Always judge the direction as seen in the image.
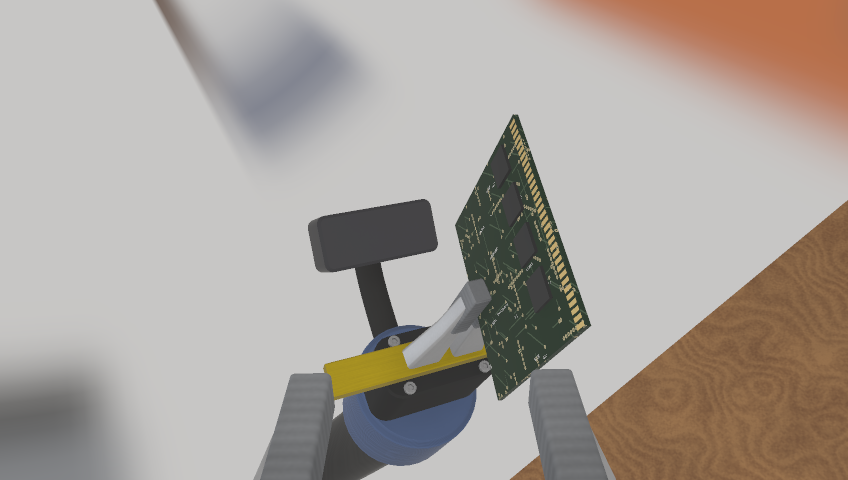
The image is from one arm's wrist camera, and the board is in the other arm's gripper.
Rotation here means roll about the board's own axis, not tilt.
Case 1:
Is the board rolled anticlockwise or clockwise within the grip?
Clockwise
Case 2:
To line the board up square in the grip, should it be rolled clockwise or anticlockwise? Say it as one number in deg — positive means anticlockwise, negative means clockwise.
10
